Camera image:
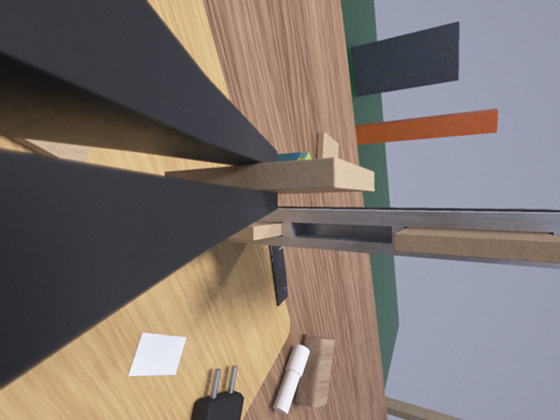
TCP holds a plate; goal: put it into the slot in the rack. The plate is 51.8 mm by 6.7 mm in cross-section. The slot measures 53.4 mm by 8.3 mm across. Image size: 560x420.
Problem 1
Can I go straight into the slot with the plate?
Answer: Not yet. Swing the plate's tail end 3 deg away from the viewer, pivoting on its leading end. Move the plate 22 mm toward the bottom of the picture and 4 mm away from the viewer. Then slide it straight in.
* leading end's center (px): (305, 184)
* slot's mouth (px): (337, 232)
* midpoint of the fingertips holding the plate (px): (269, 180)
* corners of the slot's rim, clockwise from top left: (291, 222), (392, 226), (391, 243), (291, 237)
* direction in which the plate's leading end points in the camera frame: [0.45, -0.03, 0.89]
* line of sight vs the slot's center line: 20 deg
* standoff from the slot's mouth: 44 mm
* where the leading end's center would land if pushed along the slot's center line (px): (342, 188)
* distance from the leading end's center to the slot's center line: 22 mm
